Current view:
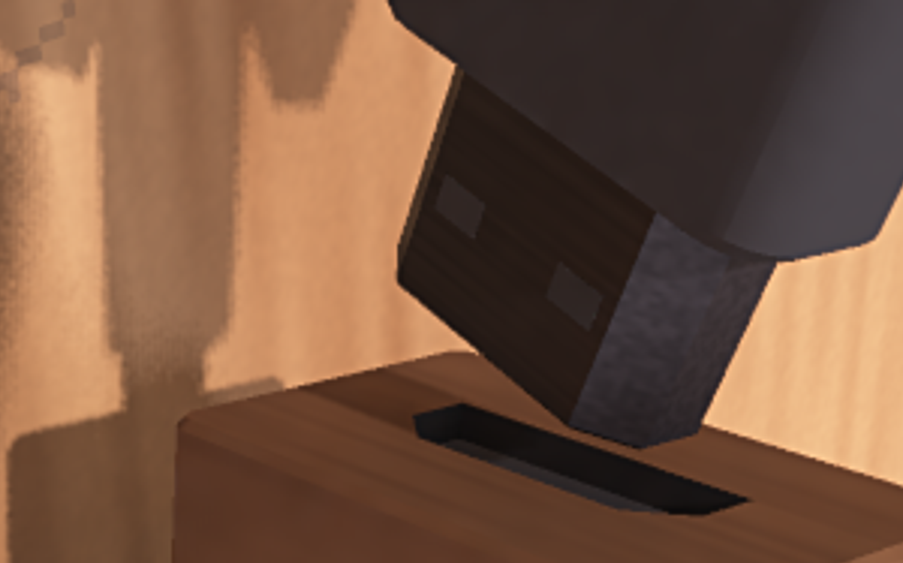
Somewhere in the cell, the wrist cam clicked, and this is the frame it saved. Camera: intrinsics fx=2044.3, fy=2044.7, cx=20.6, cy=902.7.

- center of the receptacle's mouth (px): [556, 460]
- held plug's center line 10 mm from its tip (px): [621, 86]
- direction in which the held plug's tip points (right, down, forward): [-0.16, 0.68, 0.72]
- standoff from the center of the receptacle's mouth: 3.9 mm
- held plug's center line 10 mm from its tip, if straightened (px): [556, 57]
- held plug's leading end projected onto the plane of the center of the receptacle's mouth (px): [509, 447]

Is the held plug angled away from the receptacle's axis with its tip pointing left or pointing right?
left

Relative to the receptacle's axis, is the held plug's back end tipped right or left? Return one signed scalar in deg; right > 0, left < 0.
+13

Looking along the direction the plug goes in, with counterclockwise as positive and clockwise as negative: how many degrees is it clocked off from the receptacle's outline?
-2°

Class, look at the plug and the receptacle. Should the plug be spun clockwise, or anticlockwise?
anticlockwise

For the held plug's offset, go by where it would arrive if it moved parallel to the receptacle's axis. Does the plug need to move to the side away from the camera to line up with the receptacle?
No

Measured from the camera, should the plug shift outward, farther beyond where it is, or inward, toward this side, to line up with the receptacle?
Inward

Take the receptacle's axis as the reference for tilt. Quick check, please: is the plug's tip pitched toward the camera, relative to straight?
No
